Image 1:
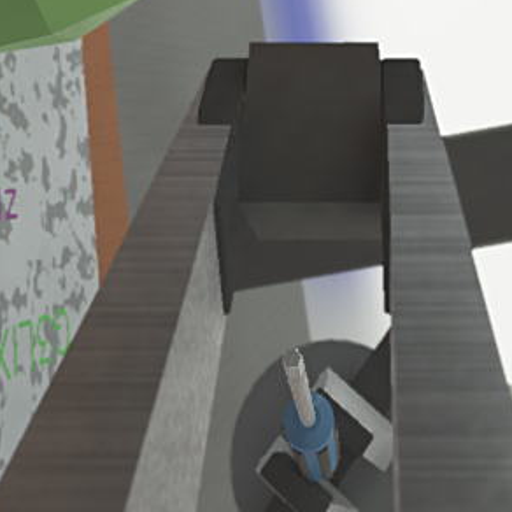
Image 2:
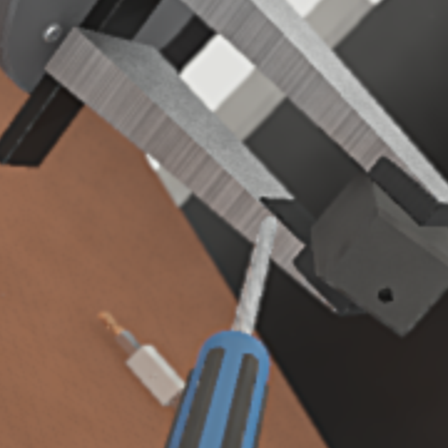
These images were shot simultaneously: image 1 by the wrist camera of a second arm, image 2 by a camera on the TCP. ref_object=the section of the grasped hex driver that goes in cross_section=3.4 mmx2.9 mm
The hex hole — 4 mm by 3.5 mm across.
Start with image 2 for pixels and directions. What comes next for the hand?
Tilt the grasped hex driver's tail end 5° right and 4° to the far side, pivoting on its leading end. Turn it 20° clockwise, as seen from its tail end. Move the grasped hex driver 22.2 mm right and 22.9 mm to the far side. Then push it straight in.
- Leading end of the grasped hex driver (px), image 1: (292, 358)
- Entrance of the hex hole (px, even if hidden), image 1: (298, 154)
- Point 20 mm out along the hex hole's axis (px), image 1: (305, 183)
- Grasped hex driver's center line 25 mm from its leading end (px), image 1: (299, 386)
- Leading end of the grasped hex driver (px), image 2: (269, 223)
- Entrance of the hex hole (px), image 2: (386, 295)
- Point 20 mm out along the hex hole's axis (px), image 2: (395, 337)
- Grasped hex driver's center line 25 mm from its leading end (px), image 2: (258, 266)
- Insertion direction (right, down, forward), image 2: [0.02, -0.39, 0.92]
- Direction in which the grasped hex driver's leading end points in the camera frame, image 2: [0.12, -0.35, 0.93]
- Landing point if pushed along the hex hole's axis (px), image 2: (269, 213)
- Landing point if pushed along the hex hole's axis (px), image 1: (289, 355)

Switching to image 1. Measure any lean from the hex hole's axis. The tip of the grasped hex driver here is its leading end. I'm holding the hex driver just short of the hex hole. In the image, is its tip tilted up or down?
Up
